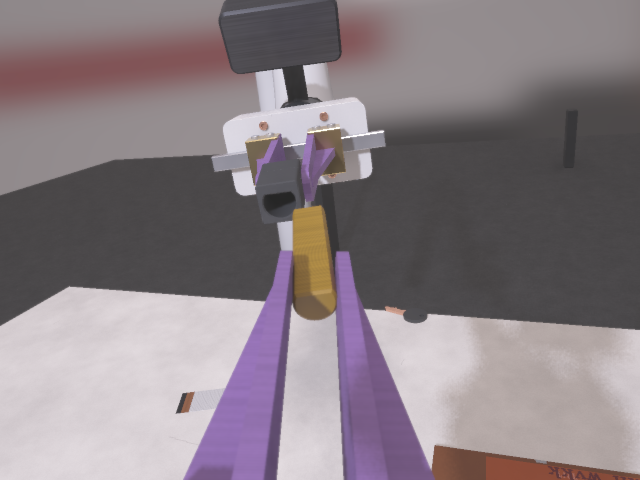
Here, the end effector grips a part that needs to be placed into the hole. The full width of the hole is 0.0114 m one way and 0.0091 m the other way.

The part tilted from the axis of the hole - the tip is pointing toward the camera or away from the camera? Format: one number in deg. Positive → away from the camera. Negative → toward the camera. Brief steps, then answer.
If it were straight, the part would be seen about 24° from end-on
It's seen about 24° from end-on
Its tail end leans 24 - 24 = 0°
Answer: 0
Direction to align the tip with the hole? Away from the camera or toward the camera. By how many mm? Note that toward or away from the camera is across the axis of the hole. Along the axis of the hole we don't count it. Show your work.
Tip at (308, 215), hole at (279, 203)
Gap along the axis ≈ 13.1 mm
Pushed straight in, it lands at (309, 199)
Its miss has a component of 7.3 px toward the camera
Scale that way ≈ 2.68 px/mm
Offset = 7.3 / 2.68 = 2.7 mm
Answer: Away, 2.7 mm
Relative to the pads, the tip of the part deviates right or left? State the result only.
Left
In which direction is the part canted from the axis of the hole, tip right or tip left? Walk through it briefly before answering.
Tip at (308, 215)
30 mm back along its center line: (312, 261)
If it were straight, that would be at (307, 262)
The difference has a component of 5.0 px right
At about 3.8 px/mm, that's 5.0 / 3.8 = 1.3 mm
Its tail end leans asin(1.3 / 30) = 2° that way, so its tip points left
Answer: Left
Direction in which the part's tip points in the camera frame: [-0.05, -0.45, 0.89]
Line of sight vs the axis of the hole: 23°
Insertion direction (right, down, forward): [-0.01, -0.46, 0.89]
